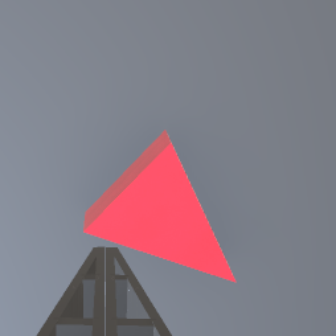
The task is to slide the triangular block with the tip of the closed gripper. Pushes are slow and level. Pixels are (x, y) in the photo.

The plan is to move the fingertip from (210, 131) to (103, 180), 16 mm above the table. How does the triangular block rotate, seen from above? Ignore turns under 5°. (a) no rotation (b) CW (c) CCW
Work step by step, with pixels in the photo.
In the photo, it goes mostly left.
The center of mass is at (161, 211). Projected to the push's height, it's at (162, 215).
The push's line passes above the center of mass.
Pushing left, above the center of mass, turns it counterclockwise.
Answer: c
